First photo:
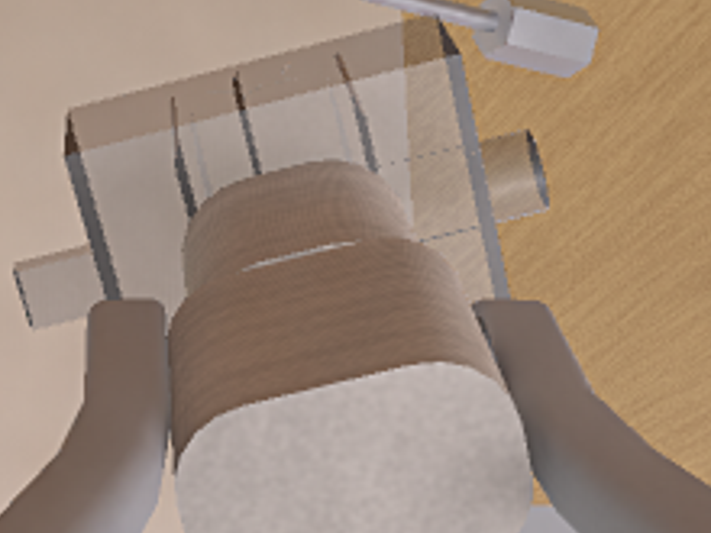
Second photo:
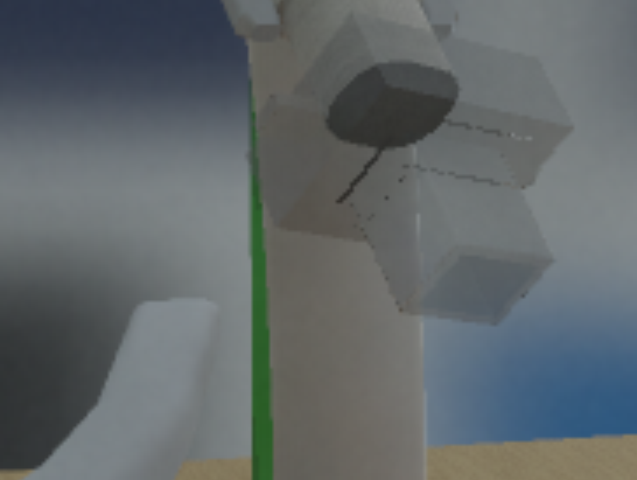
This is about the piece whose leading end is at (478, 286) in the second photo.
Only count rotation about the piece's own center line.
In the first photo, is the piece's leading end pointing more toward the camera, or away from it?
away
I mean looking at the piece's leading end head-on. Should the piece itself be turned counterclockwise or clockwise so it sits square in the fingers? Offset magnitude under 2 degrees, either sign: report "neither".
counterclockwise
